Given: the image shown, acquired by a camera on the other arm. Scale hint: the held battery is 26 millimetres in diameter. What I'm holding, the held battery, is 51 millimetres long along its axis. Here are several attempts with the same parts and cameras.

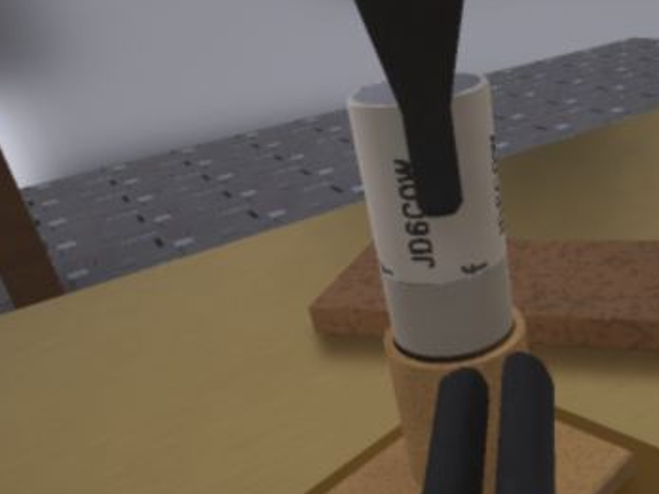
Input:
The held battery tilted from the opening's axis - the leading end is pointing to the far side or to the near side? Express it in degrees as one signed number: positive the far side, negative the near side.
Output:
0
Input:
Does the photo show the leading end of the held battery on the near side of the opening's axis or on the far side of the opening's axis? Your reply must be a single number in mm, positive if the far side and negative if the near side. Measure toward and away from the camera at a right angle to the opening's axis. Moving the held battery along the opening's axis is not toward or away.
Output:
0.0
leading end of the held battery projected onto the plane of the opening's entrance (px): [454, 329]

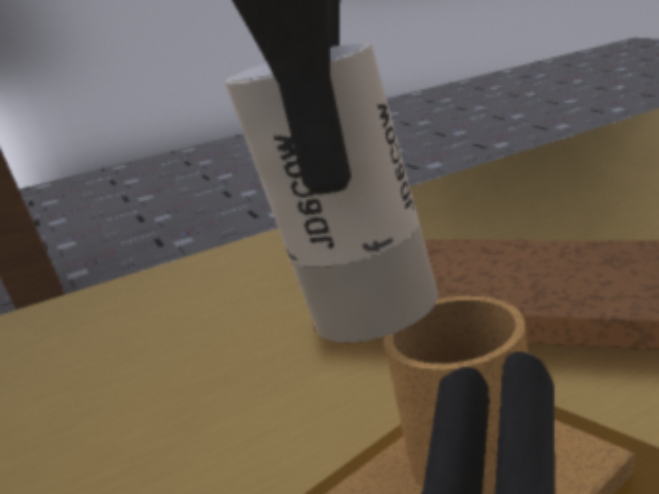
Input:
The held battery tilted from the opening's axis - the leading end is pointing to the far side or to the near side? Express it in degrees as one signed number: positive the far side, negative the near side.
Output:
-2
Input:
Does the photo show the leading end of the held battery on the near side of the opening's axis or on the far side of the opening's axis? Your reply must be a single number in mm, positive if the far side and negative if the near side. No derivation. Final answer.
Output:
-1.3
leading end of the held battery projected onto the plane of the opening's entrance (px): [384, 345]
